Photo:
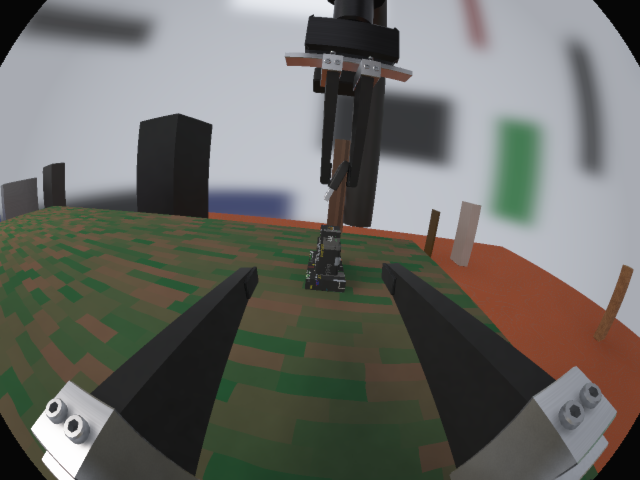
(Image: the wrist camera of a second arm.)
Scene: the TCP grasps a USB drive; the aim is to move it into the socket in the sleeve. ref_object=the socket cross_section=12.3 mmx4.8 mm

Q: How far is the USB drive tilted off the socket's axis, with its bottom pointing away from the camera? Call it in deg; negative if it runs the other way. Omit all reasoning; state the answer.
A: -3
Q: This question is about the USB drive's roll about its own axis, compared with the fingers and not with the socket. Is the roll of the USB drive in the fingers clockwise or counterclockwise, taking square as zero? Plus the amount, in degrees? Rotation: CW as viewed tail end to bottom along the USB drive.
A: Can't tell exactly from this view: probably between 4 degrees clockwise and 32 degrees counterclockwise. A closer look or another angle would help.
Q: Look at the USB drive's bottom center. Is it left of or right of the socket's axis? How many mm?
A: left, 7.4 mm
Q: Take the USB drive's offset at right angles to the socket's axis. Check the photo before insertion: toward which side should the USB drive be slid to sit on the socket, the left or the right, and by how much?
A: The right, 7.4 mm
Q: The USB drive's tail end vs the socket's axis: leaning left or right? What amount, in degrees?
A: right, 23 degrees
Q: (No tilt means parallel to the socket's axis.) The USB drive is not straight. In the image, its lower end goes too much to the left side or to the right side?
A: left
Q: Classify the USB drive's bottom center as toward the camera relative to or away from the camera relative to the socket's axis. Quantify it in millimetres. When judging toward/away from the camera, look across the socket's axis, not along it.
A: Unclear from this view: somewhere between 11.0 mm toward and 7.0 mm away. A closer look or another angle would help.
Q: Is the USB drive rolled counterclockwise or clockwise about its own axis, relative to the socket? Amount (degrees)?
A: Unclear from this view: somewhere between 26 degrees clockwise and 10 degrees counterclockwise. A closer look or another angle would help.
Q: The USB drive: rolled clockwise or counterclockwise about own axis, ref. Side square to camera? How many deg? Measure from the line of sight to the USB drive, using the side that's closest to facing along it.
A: Unclear from this view: probably between 23 degrees clockwise and 13 degrees counterclockwise. A closer look or another angle would help.
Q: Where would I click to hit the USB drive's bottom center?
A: (325, 199)
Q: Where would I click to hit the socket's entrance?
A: (330, 228)
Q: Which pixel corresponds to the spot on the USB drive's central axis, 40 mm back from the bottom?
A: (346, 162)
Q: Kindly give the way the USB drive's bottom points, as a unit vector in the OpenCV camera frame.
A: [-0.48, 0.85, 0.22]
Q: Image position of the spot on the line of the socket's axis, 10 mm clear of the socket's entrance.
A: (331, 217)
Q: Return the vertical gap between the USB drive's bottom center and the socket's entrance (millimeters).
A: 25.9 mm
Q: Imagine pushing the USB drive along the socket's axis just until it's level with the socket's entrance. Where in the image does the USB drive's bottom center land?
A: (322, 227)
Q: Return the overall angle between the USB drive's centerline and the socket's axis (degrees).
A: 23 degrees
